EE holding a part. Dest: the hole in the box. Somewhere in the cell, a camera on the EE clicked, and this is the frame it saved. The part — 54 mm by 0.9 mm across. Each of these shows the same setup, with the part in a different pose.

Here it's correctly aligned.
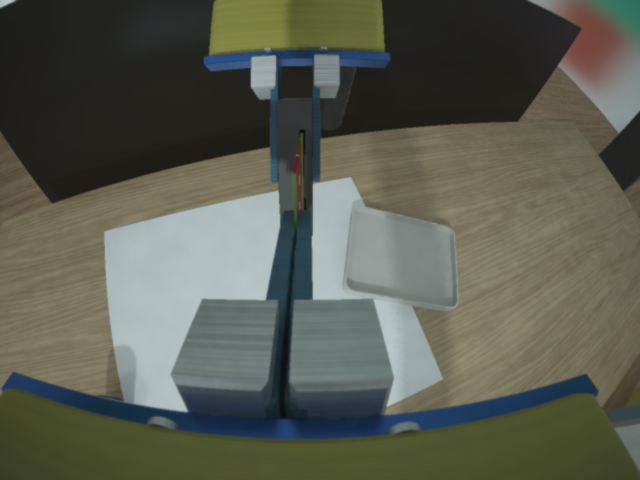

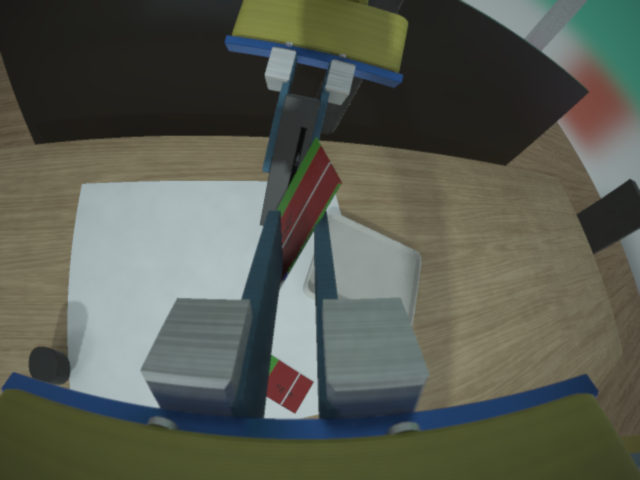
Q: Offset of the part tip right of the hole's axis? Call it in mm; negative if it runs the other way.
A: 0.5

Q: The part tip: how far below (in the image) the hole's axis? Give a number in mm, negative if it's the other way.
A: 0.5

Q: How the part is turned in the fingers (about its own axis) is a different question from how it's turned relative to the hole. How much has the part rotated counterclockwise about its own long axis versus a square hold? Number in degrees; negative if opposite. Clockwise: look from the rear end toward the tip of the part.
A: -29

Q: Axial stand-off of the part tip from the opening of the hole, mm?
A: Can't tell exactly when looking along the axis: about 0 to 17 mm. A side view would settle it.

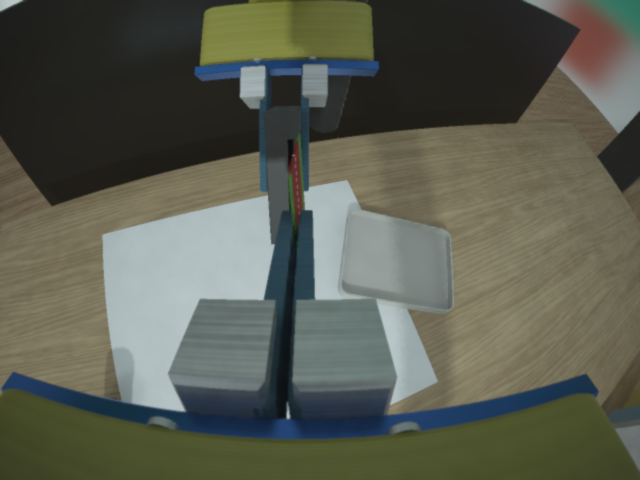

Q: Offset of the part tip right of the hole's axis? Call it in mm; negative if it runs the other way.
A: 5.7

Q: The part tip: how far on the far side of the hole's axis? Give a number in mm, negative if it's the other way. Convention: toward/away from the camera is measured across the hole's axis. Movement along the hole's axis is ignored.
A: -7.0

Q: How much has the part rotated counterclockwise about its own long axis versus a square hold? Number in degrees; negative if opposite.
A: 3
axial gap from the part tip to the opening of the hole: 7.5 mm

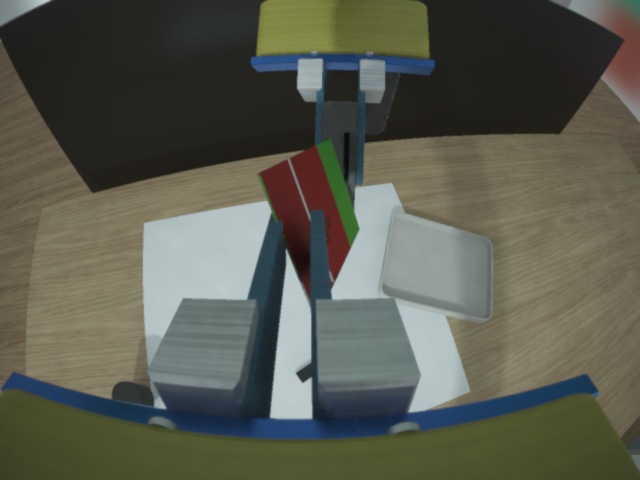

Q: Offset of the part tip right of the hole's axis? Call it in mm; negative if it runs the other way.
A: 0.0

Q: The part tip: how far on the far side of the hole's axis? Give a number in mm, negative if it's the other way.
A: 0.0

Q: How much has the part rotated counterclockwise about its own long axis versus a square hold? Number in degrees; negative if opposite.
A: 20
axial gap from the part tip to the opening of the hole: 11.0 mm

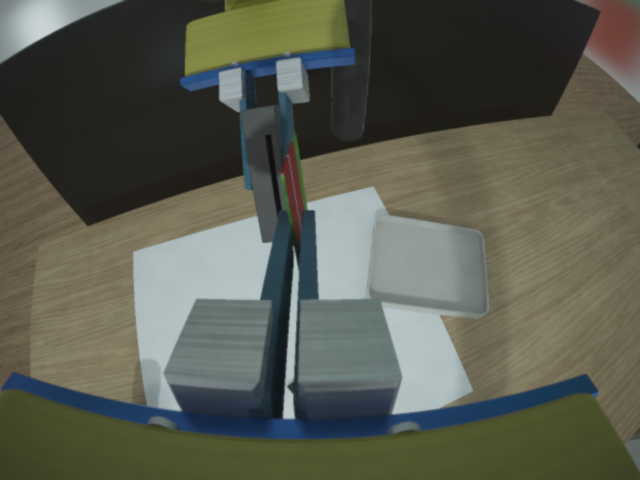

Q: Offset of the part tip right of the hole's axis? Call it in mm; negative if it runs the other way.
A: 17.0

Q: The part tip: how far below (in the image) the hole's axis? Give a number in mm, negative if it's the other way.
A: -2.3

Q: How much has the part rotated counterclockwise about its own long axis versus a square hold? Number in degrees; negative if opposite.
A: 8
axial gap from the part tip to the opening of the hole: 4.3 mm

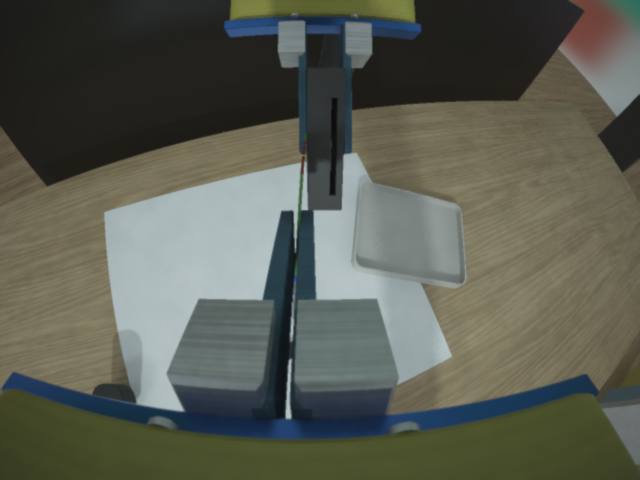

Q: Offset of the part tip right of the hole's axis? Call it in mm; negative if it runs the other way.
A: -19.6

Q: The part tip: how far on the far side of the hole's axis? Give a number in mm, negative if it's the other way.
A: 15.4

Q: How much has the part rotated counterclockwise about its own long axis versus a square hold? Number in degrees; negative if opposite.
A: -4
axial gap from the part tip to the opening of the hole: 2.1 mm

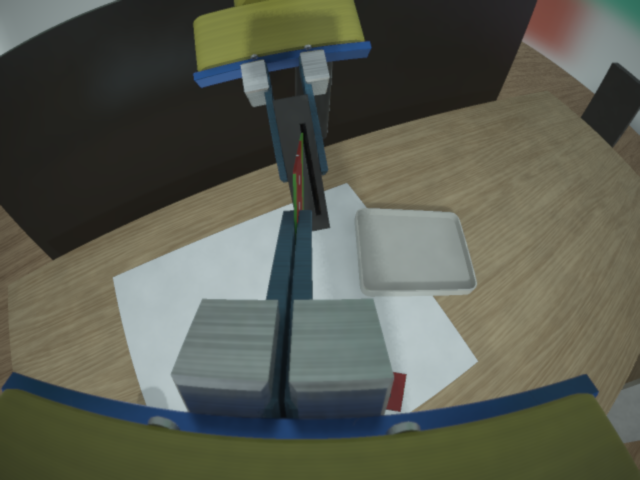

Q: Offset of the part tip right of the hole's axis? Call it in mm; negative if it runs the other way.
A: -5.4

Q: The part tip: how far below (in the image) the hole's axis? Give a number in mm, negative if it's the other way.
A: 3.9

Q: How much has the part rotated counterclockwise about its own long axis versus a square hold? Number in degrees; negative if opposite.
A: 0

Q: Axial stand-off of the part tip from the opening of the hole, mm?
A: Can't tell exactly when looking along the axis: about 0 to 15 mm. A side view would settle it.

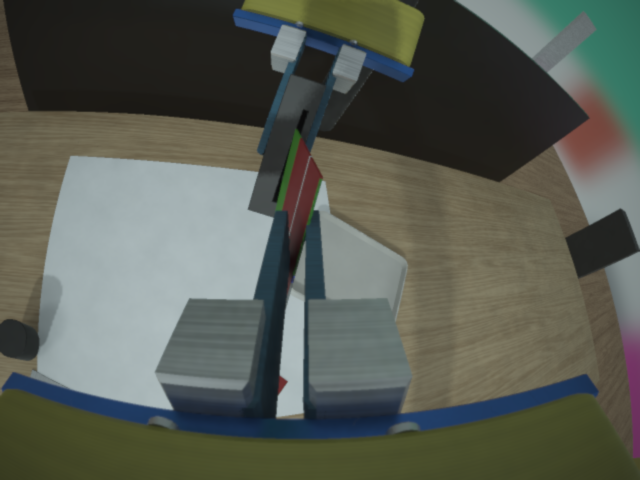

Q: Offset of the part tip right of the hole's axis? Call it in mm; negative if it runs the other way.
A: -2.9

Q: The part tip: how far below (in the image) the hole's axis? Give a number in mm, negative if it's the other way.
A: 9.3

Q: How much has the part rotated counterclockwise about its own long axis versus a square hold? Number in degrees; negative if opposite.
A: -15

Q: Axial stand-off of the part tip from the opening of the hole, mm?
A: Can't tell exactly when looking along the axis: about 0 to 9 mm. A side view would settle it.
